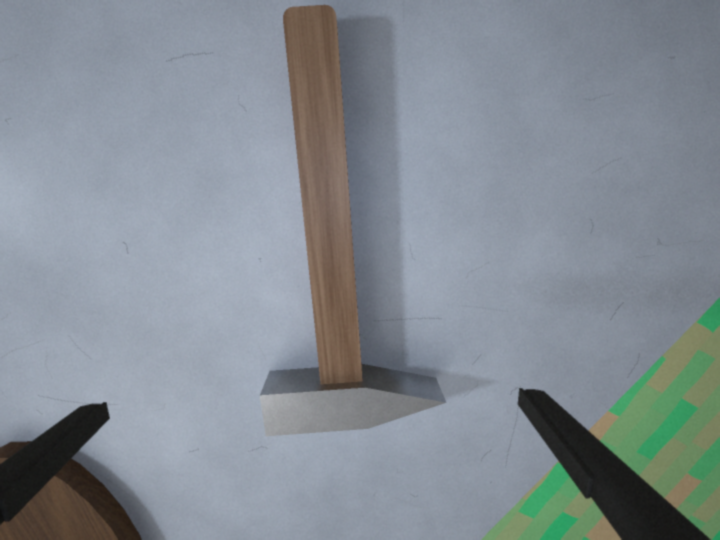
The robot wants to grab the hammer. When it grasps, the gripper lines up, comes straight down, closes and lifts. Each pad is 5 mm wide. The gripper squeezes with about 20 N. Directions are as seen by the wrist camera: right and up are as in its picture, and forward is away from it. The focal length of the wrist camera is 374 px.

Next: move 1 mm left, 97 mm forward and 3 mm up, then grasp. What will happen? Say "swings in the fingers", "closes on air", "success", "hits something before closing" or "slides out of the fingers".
success

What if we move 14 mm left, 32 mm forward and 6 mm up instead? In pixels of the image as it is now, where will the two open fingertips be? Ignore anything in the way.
(131, 356) and (436, 346)

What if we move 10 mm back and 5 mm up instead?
(78, 403) and (536, 387)

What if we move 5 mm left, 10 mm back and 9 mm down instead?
(57, 469) and (515, 452)

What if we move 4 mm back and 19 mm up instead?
(96, 338) and (525, 325)

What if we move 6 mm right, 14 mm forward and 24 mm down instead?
(164, 475) and (518, 462)
